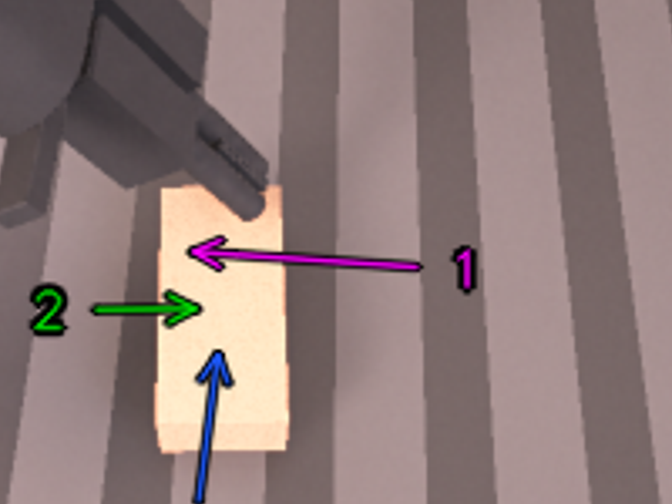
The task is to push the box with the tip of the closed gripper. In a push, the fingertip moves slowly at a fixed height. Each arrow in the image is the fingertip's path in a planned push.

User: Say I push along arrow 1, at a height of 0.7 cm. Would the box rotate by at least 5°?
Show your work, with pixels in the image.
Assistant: The push goes from [417, 267] to [193, 251].
In the image, it goes mostly left.
The center of mass is at [222, 315]. Projected to the push's height, it's at [222, 321].
The push's line passes above the center of mass.
Pushing left, above the center of mass, turns it counterclockwise.
Answer: Yes
